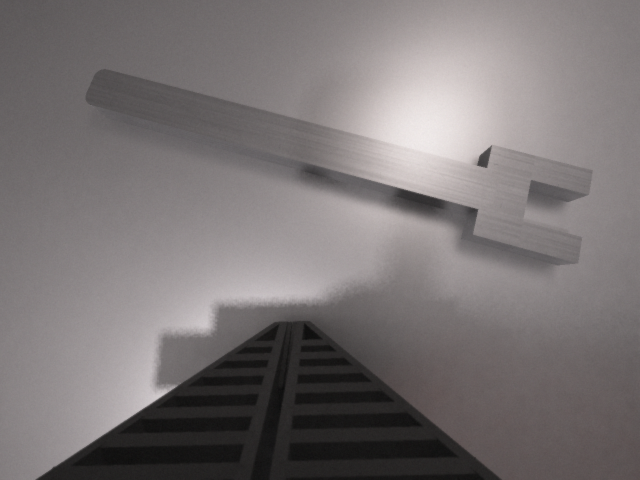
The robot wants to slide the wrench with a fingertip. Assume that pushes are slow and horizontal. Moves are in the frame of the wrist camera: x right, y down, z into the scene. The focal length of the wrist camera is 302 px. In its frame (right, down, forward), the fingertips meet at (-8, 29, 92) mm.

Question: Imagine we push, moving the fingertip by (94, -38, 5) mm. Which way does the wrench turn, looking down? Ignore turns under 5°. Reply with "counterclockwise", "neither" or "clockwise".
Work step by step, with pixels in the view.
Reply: The push goes from (293, 333) to (587, 211).
In the view, it goes mostly right.
The center of mass is at (347, 158).
The push's line passes below the center of mass.
Pushing right, below the center of mass, turns it counterclockwise.
Answer: counterclockwise

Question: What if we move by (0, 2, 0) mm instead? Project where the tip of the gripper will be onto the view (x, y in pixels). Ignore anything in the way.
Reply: (293, 339)
